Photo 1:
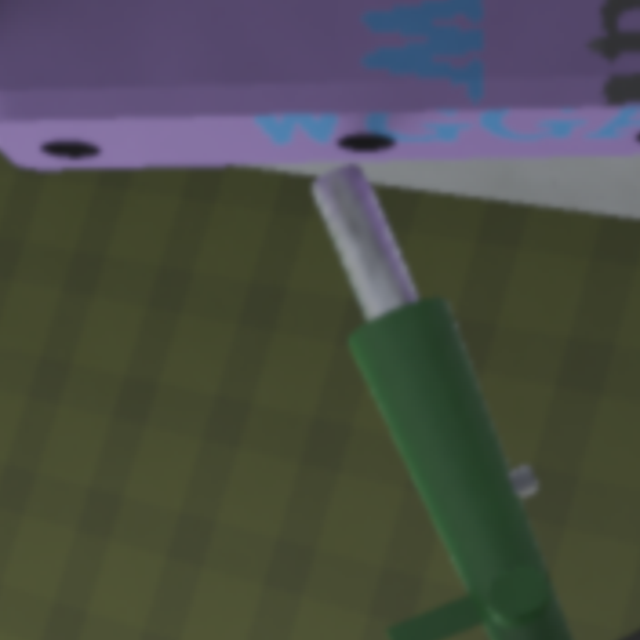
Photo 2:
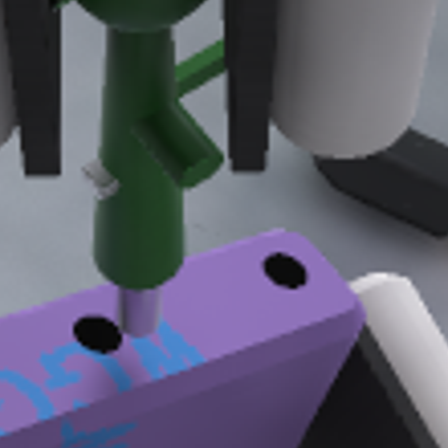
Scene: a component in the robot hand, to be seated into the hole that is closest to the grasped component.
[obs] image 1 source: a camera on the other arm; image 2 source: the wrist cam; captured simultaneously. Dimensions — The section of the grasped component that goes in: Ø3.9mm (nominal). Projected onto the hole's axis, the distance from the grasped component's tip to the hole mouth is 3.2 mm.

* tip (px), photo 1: (337, 177)
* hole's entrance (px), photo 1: (366, 142)
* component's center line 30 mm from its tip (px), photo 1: (499, 562)
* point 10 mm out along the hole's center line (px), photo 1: (367, 275)
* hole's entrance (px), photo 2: (98, 334)
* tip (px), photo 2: (138, 318)
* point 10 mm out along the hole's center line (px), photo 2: (129, 255)
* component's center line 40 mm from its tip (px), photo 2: (139, 40)
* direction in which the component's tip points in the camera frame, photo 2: [0.00, 0.43, 0.90]
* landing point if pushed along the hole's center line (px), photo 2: (128, 342)
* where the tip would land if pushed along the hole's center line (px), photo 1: (336, 135)
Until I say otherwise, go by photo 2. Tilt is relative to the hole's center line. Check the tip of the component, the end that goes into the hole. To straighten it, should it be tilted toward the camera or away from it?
Toward the camera
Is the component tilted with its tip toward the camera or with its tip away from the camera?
It's tilted 19° with its tip away from the camera.
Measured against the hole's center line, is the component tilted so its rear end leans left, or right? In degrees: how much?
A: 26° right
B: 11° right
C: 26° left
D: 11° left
D
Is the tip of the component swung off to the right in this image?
Yes.
